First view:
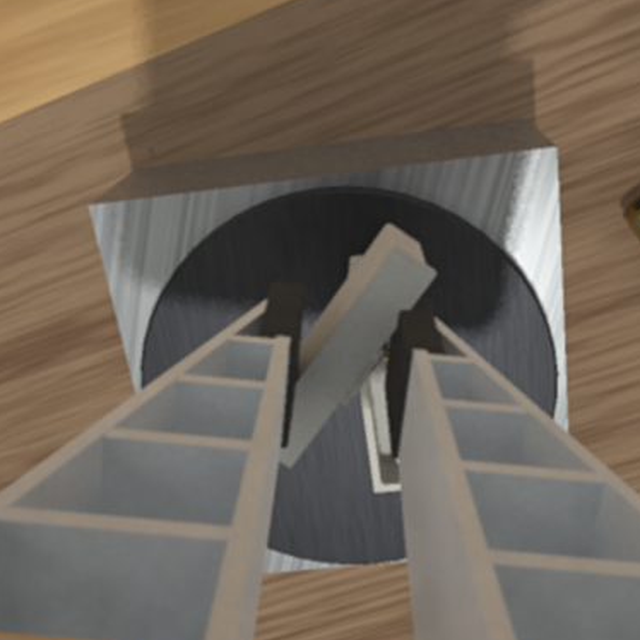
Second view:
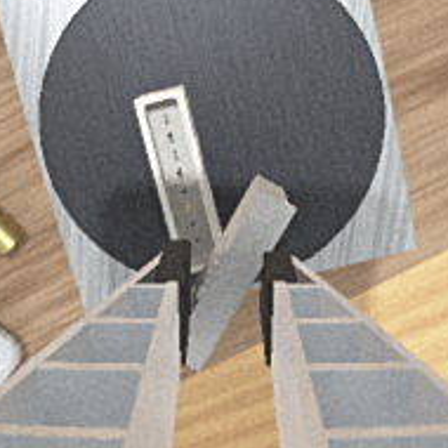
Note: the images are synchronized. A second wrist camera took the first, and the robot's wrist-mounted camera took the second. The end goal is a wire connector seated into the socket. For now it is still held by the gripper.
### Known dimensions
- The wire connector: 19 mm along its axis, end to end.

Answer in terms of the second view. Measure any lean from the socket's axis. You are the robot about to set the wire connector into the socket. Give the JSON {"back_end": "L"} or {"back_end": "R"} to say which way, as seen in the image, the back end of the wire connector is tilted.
{"back_end": "L"}

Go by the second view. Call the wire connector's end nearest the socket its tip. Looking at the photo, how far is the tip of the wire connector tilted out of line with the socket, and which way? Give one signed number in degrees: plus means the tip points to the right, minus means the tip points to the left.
2°

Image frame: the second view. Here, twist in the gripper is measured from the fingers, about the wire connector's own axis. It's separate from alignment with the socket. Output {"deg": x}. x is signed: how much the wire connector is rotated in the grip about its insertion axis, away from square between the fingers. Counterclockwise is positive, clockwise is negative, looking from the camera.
{"deg": -29}

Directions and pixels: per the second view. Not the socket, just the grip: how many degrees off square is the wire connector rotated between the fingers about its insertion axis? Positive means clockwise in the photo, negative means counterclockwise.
29°

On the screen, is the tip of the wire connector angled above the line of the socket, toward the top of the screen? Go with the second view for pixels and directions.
Yes

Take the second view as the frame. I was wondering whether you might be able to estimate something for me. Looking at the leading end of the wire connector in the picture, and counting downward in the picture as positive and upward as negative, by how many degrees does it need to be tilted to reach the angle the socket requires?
+2°

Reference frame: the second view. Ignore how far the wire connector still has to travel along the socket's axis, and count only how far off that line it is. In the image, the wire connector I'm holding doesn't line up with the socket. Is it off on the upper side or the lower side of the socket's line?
lower

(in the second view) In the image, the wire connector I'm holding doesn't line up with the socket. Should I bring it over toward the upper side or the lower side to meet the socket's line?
upper

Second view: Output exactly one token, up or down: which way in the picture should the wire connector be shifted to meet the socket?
up

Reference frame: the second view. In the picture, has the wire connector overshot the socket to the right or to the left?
It has overshot to the right.

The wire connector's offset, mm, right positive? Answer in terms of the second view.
10.1 mm

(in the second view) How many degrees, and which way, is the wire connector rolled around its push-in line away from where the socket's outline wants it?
42° clockwise.

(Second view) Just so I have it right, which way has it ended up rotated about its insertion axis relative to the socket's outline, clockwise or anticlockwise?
Clockwise

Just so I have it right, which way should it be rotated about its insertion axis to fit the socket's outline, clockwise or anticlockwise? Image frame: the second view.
Anticlockwise
